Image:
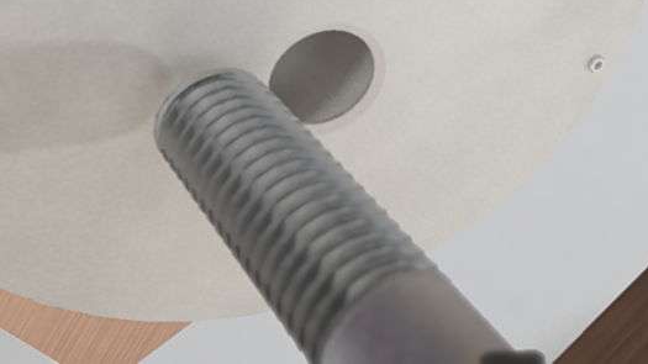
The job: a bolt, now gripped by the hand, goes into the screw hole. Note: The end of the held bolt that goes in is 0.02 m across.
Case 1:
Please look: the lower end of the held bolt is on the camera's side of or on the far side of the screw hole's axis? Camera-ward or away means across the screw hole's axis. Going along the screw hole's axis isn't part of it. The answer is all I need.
camera's side

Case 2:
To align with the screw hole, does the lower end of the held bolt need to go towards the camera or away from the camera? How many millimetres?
away, 15 mm

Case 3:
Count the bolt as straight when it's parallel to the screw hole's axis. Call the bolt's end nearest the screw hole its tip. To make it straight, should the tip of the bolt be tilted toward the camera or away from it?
The tip should be tilted 2° away from the camera.

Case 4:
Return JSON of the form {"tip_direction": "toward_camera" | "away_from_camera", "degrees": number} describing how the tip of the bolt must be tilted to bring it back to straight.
{"tip_direction": "away_from_camera", "degrees": 2}

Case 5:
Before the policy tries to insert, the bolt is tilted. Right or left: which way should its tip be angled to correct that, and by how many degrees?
Right, 6 degrees

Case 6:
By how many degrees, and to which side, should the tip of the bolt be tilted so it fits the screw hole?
6° to the right
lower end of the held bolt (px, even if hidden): [212, 116]
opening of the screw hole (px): [325, 81]
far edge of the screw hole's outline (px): [346, 116]
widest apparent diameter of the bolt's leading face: 115 px
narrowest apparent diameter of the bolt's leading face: 85 px
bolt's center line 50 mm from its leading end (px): [360, 296]
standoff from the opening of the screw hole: 11 mm
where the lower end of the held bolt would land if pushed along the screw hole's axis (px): [194, 84]
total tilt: 6 degrees
